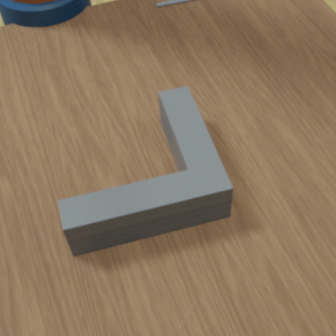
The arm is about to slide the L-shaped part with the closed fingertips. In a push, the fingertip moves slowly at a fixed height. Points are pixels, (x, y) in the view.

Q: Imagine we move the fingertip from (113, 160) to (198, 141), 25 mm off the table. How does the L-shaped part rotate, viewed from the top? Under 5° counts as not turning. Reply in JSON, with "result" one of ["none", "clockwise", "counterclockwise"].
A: {"result": "clockwise"}
